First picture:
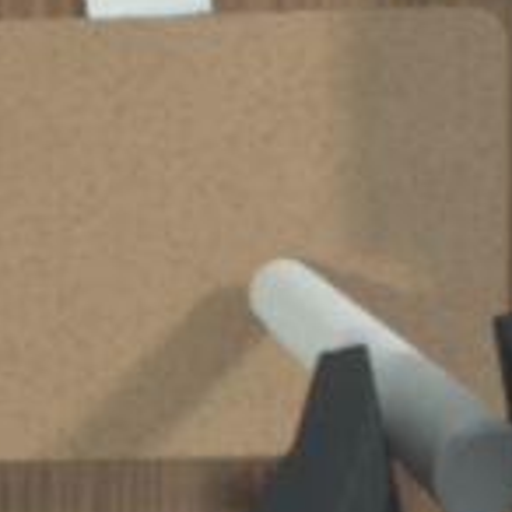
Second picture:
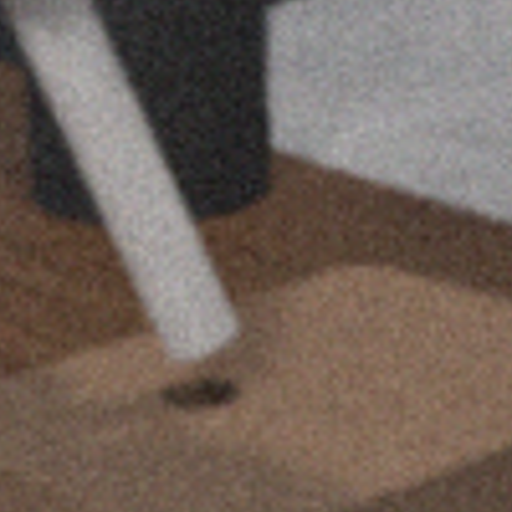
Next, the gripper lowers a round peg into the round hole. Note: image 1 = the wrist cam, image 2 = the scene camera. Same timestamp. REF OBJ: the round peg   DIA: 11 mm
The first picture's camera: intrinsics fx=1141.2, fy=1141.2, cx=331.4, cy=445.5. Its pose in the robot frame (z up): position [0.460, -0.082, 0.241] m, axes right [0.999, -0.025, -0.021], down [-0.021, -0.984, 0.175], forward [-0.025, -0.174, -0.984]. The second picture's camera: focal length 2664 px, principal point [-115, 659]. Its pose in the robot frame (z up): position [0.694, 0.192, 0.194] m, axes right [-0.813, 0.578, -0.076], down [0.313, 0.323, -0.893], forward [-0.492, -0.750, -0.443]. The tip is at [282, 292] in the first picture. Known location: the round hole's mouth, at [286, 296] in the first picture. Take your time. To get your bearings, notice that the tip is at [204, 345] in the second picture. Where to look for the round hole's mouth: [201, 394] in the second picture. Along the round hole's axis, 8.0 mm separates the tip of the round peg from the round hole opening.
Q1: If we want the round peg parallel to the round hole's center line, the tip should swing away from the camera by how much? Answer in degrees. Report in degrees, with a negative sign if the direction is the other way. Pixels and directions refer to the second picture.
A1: -4

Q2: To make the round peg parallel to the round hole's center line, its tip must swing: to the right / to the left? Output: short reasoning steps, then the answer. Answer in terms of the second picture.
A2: Tip at [204, 345]
50 mm back along its center line: [65, 41]
If it were straight, that would be at [196, 4]
The difference has a component of 132.1 px to the left
At about 7.23 px/mm, that's 132.1 / 7.23 = 18.3 mm
Its rear end leans asin(18.3 / 50) = 21° that way, so its tip points to the right
Answer: left

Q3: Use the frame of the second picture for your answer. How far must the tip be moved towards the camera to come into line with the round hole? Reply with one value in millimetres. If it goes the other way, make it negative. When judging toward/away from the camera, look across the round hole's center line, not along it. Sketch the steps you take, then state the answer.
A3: Tip at [204, 345], round hole at [201, 394]
Gap along the axis ≈ 8.0 mm
Pushed straight in, it lands at [205, 395]
Its miss has a component of 1.6 px nearer to the camera
Scale that way ≈ 2.43 px/mm
Offset = 1.6 / 2.43 = 0.7 mm
Answer: -0.7
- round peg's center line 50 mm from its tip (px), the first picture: [390, 388]
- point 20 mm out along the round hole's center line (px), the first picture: [277, 302]
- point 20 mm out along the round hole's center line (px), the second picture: [198, 265]
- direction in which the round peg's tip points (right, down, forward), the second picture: [0.44, 0.80, 0.42]
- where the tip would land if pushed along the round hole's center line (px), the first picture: [285, 290]
